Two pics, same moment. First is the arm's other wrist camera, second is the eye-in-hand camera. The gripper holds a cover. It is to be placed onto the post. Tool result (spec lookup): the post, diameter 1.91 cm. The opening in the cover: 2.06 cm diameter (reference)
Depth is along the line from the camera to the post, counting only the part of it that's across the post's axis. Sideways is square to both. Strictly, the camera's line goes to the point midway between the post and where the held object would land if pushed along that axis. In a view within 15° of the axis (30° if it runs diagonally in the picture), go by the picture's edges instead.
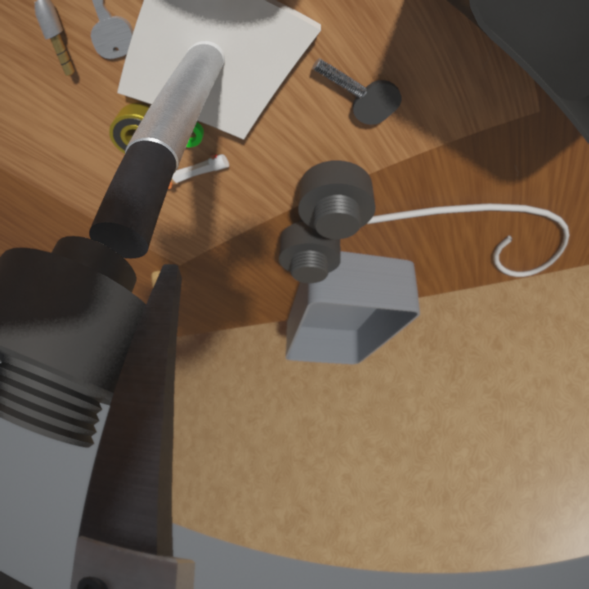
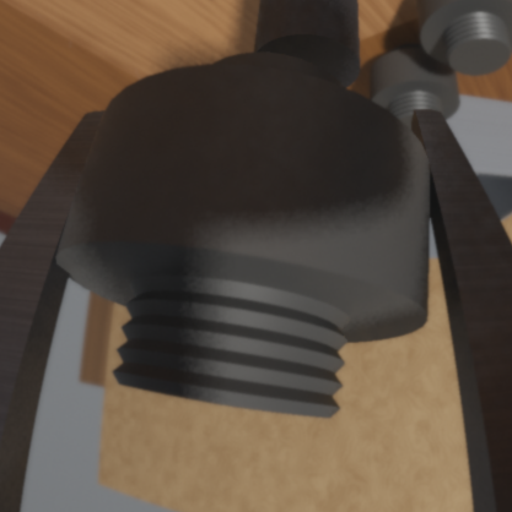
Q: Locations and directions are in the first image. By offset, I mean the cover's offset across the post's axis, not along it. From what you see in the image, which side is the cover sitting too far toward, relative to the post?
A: The left

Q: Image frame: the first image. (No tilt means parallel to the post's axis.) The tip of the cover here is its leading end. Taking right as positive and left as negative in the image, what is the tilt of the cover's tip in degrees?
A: 6°

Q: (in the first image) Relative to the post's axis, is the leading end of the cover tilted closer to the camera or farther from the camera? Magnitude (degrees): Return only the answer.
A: 1° farther
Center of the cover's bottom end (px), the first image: [95, 264]
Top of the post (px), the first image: [118, 241]
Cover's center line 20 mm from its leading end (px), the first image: [69, 327]
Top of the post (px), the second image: [306, 68]
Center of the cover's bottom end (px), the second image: [273, 104]
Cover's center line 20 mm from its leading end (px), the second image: [254, 213]
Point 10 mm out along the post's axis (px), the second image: [303, 117]
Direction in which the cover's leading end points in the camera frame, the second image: [0.11, -0.86, 0.50]
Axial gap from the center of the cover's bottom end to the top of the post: 7.8 mm
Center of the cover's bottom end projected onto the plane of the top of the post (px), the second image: [276, 66]
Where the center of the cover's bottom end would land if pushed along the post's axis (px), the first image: [103, 241]

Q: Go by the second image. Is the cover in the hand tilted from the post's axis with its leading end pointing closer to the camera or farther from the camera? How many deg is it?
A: 4° farther

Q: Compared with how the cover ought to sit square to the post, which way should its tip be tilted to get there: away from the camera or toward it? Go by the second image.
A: Toward it
